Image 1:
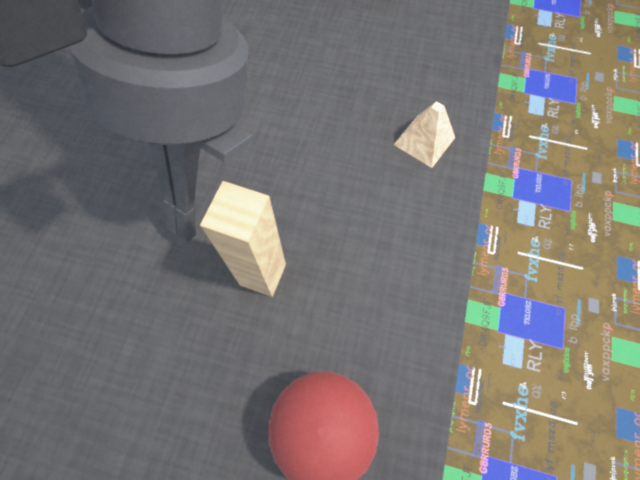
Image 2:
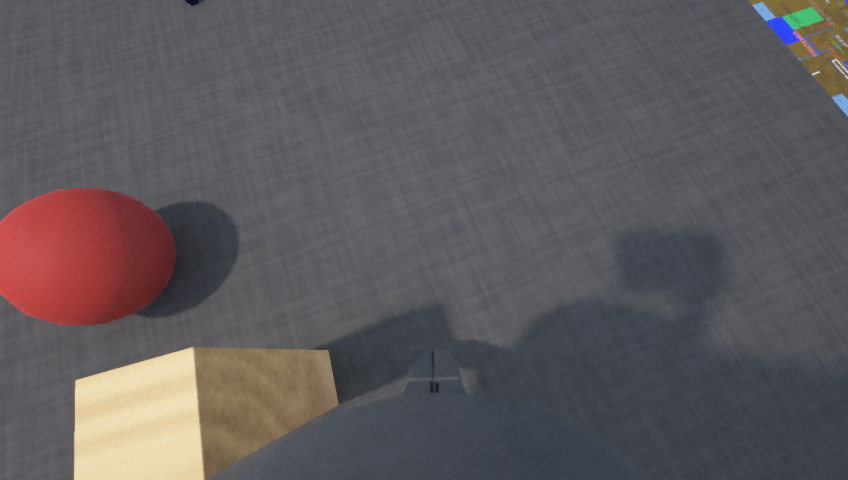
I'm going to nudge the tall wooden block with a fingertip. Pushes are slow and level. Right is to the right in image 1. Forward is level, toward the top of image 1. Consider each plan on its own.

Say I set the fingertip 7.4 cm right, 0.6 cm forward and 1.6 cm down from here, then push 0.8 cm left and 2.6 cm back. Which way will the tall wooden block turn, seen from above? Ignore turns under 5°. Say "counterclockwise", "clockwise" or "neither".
clockwise

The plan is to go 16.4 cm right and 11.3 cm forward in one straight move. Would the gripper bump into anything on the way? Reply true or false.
false

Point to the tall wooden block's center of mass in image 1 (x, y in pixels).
[251, 248]

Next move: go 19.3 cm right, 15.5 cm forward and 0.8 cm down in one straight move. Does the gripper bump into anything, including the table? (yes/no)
no

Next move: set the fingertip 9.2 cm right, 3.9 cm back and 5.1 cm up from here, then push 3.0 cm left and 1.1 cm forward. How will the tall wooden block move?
It starts to tip over.

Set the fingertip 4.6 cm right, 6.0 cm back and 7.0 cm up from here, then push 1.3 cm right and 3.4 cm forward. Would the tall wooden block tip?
Yes.

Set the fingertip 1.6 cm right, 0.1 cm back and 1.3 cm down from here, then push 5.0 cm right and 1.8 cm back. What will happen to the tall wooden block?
It slides, and turns clockwise by about 60° (seen from above).
